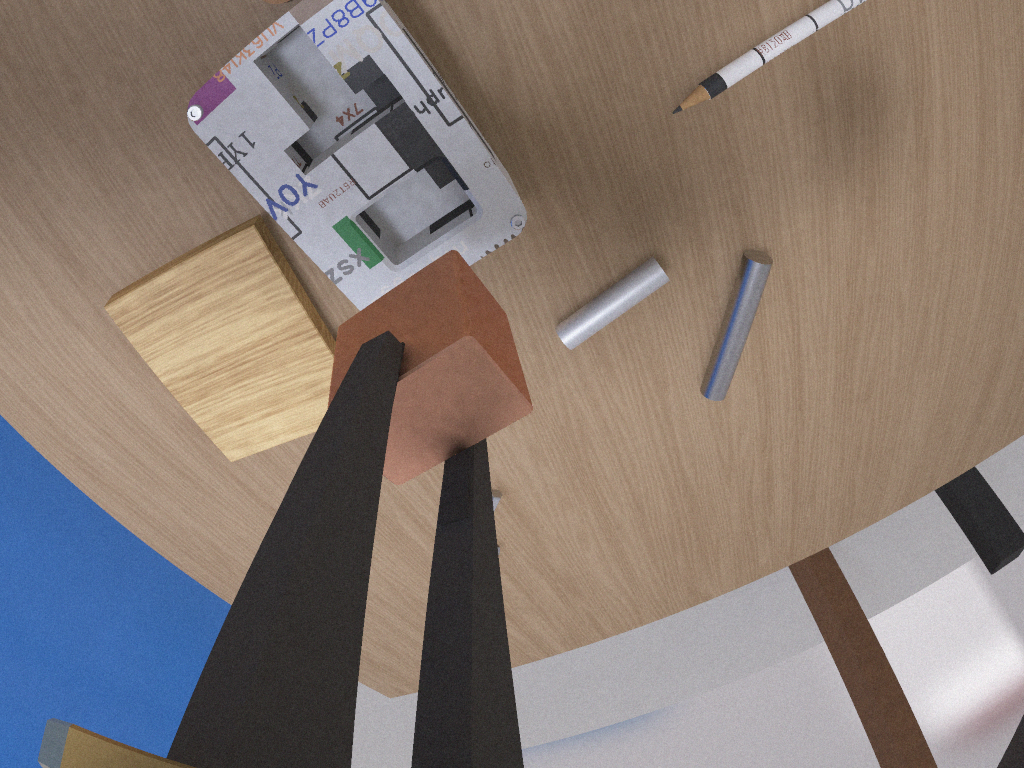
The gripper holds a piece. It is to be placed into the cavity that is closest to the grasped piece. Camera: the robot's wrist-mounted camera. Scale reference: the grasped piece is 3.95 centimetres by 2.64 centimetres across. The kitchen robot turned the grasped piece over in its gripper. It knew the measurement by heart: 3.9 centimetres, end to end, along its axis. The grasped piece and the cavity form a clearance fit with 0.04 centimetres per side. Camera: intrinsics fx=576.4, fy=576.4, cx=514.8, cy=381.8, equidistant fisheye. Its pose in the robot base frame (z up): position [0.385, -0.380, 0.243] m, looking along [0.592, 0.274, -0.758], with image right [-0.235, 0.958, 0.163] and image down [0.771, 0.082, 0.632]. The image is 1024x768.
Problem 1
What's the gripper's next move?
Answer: It's lined up and straight, so guide it straight in.
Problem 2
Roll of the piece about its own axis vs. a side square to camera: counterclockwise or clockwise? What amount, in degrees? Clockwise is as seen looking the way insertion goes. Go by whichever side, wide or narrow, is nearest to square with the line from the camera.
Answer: Counterclockwise, 33°
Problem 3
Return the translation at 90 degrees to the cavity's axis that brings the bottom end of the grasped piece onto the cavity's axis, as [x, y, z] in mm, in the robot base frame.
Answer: [0.3, -0.2, 0.0]
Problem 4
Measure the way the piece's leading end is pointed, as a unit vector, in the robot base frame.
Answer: [0.00, 0.00, -1.00]
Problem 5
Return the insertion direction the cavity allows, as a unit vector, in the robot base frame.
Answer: [0.00, 0.00, -1.00]
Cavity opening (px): (416, 216)
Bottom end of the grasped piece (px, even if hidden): (422, 321)
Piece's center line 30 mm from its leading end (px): (427, 392)
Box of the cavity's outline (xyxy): [352, 159, 479, 269]
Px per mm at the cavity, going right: 2.6
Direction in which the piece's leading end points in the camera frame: [-0.17, -0.63, 0.76]
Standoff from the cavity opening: 74 mm
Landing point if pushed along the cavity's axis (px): (417, 215)
